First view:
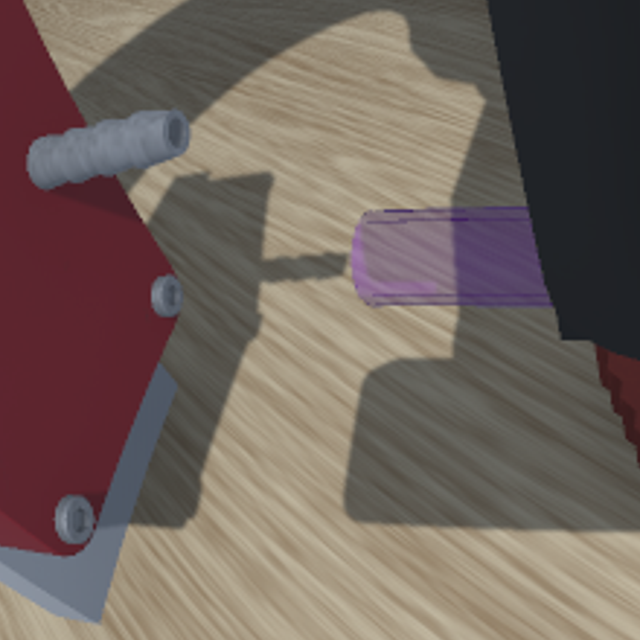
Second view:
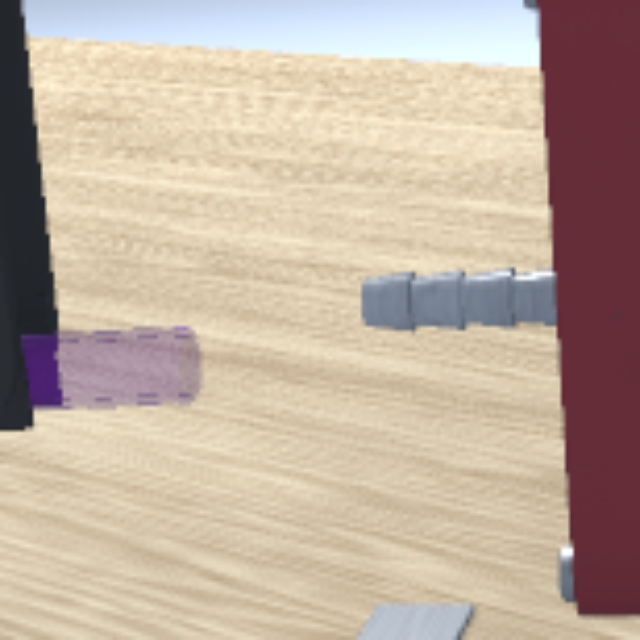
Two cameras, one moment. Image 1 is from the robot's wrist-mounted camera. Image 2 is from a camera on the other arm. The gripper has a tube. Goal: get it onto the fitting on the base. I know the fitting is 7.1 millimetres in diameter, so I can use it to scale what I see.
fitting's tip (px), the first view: x=176, y=132
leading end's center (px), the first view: x=369, y=258
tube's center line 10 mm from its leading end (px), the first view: x=461, y=256
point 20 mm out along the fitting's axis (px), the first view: x=321, y=107
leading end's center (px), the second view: x=190, y=364
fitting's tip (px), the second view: x=366, y=302
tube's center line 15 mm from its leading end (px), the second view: x=78, y=370
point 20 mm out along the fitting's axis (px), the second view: x=202, y=307
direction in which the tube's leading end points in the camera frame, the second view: [0.98, -0.05, -0.19]
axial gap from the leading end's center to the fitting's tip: 26.3 mm
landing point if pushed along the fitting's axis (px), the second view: x=394, y=359
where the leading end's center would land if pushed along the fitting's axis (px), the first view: x=169, y=275
